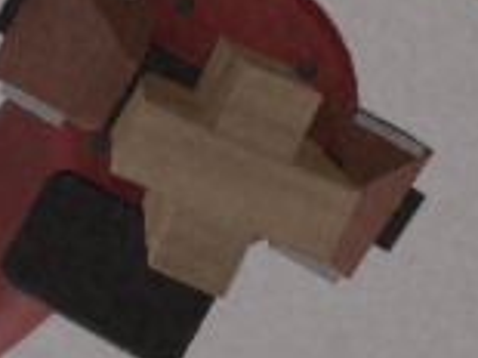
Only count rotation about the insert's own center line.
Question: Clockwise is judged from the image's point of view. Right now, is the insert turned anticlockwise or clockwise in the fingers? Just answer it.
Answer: Anticlockwise

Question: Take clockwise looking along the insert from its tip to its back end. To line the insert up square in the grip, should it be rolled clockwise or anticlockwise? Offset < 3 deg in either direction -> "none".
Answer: Clockwise

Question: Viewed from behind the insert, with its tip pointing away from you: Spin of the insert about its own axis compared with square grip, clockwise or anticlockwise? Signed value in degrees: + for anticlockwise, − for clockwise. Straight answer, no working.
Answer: -6

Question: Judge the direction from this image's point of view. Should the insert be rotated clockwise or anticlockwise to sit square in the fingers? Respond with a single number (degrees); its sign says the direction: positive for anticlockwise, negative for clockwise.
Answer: -6
